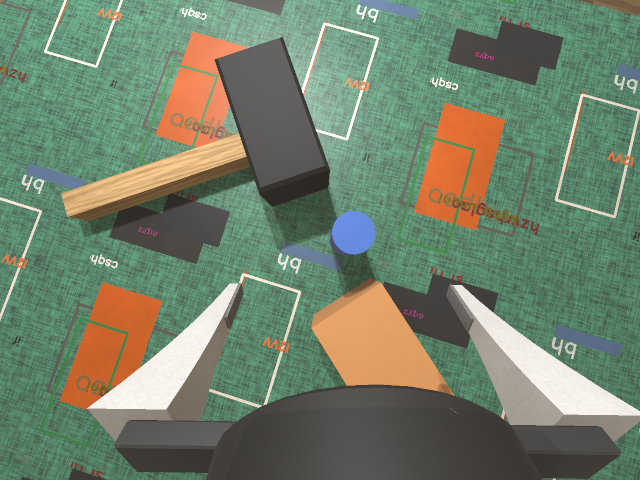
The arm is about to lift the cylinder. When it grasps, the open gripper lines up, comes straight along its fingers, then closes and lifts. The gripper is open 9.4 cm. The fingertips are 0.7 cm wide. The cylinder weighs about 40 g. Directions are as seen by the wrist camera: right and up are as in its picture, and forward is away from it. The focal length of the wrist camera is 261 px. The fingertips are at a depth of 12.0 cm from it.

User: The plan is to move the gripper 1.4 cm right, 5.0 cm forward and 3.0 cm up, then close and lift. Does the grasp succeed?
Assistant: No.

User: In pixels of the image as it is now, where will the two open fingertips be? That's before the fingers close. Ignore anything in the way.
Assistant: (287, 228) and (431, 229)
